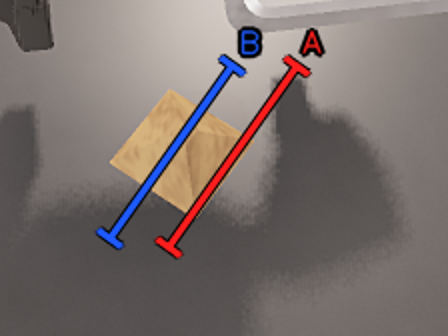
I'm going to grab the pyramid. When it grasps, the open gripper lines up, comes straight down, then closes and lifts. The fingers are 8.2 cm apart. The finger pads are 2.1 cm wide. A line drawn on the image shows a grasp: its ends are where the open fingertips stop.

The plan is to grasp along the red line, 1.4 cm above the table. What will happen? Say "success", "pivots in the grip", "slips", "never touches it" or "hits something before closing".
never touches it
